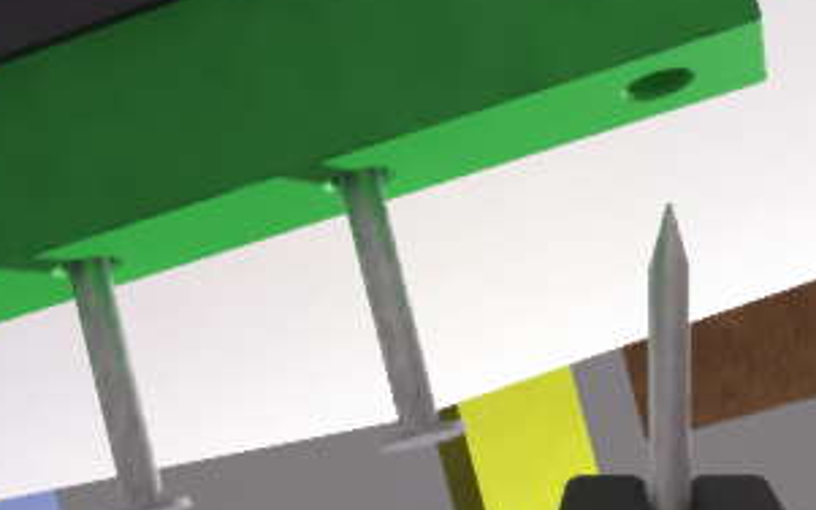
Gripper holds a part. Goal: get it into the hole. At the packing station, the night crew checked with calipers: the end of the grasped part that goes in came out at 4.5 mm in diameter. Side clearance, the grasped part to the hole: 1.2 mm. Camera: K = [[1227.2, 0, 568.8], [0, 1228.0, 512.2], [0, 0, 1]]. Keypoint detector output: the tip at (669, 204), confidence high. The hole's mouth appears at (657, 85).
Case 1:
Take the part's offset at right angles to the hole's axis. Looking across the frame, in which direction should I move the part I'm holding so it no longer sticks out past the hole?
To the right.

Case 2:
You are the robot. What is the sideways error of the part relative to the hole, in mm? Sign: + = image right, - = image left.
-1.9 mm

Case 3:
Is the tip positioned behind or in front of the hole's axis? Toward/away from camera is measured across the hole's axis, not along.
Behind

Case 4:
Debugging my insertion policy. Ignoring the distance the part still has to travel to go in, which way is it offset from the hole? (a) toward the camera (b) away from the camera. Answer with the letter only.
b

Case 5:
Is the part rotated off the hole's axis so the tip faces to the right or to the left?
Right
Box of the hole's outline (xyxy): [626, 70, 688, 99]
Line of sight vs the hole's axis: 71°
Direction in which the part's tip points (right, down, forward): [0.00, -1.00, 0.02]
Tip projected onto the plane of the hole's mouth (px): (642, 100)
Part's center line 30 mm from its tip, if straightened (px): (737, 471)
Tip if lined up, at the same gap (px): (684, 192)
